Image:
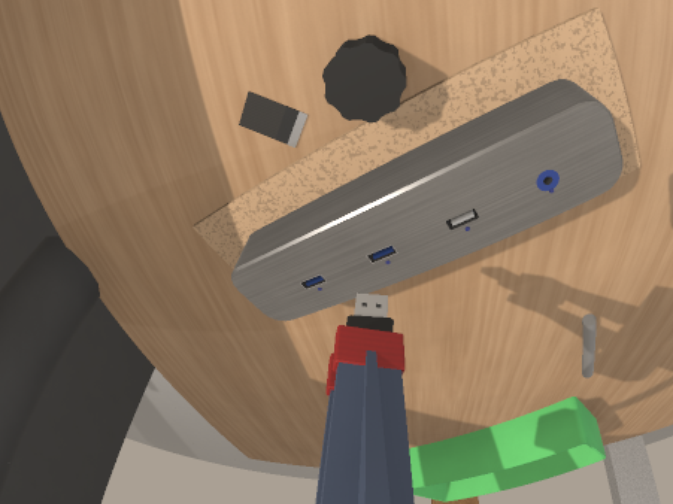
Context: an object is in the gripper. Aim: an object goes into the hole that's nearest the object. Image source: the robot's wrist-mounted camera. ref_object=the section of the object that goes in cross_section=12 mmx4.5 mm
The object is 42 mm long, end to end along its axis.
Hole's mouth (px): (381, 254)
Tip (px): (372, 297)
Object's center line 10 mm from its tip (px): (370, 318)
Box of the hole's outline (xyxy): [366, 245, 397, 262]
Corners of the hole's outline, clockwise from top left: (366, 255), (391, 245), (397, 252), (372, 262)
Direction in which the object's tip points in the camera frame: [0.05, -0.56, 0.83]
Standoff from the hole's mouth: 23.1 mm
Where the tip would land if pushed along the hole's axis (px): (375, 257)
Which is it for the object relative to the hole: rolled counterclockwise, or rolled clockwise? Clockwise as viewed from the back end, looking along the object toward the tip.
Clockwise
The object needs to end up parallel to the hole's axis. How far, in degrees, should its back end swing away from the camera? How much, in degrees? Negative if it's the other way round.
0
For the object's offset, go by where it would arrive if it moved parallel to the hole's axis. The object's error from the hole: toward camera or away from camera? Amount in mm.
Away from camera, 1.9 mm.
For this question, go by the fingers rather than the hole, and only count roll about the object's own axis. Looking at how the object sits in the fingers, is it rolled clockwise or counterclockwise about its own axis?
Counterclockwise
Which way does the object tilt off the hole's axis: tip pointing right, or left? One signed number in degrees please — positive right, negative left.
0
